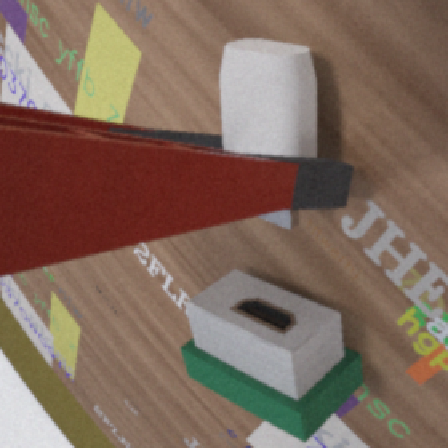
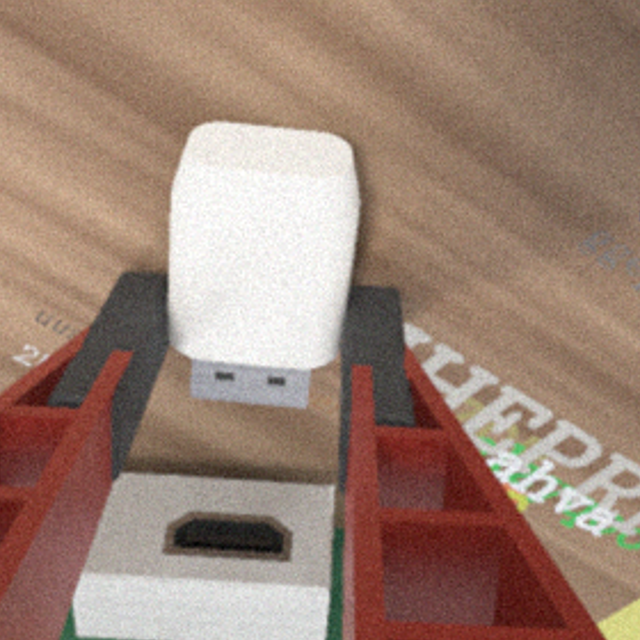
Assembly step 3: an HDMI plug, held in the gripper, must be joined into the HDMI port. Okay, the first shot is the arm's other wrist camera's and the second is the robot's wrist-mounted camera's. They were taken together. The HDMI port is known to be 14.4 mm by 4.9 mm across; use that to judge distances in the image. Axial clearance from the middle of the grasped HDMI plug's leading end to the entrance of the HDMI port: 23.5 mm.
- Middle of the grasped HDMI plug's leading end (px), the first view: (272, 216)
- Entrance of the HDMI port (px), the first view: (265, 313)
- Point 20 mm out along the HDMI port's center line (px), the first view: (254, 236)
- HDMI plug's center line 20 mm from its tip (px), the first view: (268, 124)
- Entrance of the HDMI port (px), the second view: (229, 535)
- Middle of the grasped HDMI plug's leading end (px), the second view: (250, 391)
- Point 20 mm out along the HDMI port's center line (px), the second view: (230, 434)
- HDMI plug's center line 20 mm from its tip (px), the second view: (260, 263)
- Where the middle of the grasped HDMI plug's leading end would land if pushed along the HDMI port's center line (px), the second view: (246, 511)
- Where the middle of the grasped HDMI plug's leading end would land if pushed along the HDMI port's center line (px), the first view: (284, 307)

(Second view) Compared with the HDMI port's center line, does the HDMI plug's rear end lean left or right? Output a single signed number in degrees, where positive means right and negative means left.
+2

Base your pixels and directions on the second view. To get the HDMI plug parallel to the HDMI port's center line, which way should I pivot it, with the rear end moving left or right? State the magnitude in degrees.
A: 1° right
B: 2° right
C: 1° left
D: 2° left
D

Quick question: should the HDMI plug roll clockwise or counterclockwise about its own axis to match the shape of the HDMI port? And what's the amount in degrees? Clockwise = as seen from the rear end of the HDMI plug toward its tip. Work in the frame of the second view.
0°

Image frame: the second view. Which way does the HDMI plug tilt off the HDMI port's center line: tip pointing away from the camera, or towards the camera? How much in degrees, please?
2° towards

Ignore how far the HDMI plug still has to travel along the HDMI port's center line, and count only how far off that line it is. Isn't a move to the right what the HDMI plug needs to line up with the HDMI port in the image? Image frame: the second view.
No

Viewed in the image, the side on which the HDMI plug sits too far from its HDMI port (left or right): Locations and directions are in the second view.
Right

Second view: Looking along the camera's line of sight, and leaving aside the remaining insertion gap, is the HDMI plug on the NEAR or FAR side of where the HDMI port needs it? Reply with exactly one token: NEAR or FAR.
FAR

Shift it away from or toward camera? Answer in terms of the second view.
Toward
